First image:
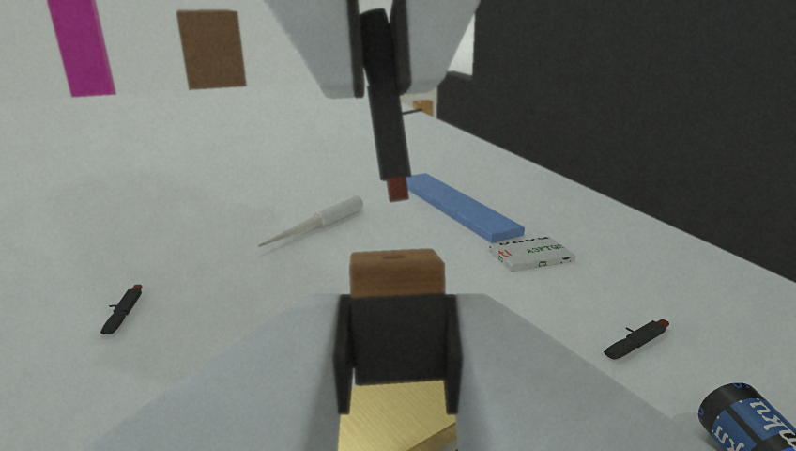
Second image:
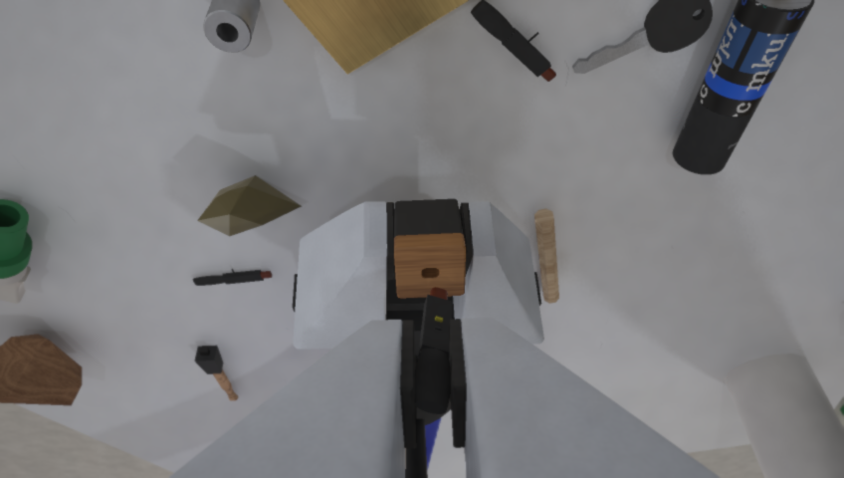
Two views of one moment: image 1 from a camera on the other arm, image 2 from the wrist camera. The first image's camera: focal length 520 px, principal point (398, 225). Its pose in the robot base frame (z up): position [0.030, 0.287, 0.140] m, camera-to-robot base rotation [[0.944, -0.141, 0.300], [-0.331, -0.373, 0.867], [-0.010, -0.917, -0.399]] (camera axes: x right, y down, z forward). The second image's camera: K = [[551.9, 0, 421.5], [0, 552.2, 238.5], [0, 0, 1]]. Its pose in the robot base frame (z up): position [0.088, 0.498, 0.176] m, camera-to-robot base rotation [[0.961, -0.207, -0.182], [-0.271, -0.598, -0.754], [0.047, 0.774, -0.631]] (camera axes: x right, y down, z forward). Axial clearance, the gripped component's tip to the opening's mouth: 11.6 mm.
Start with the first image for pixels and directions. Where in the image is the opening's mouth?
(394, 257)
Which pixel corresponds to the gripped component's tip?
(399, 200)
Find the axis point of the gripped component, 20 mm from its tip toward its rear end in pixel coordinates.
(386, 108)
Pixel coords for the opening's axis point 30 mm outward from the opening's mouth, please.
(389, 111)
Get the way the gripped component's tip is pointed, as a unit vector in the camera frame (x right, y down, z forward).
[0.14, 0.99, -0.05]
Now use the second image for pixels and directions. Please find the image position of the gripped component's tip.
(439, 292)
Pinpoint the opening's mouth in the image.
(430, 273)
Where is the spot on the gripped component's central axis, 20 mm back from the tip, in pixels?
(435, 339)
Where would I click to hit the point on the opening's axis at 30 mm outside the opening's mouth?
(436, 356)
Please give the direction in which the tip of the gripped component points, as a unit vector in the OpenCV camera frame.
[0.06, -0.41, 0.91]
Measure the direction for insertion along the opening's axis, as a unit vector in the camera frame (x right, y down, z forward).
[-0.03, -0.57, 0.82]
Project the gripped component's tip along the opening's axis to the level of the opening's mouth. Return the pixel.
(436, 264)
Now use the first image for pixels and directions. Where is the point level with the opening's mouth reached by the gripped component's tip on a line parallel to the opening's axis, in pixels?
(401, 254)
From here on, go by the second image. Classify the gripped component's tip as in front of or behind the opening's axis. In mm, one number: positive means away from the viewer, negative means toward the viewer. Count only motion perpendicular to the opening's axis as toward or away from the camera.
-3
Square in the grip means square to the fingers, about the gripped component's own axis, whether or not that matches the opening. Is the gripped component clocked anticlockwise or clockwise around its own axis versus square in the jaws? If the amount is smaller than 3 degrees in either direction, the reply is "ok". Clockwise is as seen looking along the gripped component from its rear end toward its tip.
Clockwise
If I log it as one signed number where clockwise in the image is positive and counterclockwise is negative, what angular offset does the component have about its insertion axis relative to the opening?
18°
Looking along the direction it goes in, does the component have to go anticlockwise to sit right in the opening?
Yes
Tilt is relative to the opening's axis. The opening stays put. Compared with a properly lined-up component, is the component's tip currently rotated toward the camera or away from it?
The tip is rotated 11° away from the camera.
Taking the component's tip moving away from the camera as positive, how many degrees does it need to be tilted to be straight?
-11°
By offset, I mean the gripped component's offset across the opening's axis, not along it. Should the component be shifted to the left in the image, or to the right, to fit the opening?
It should be shifted to the left.
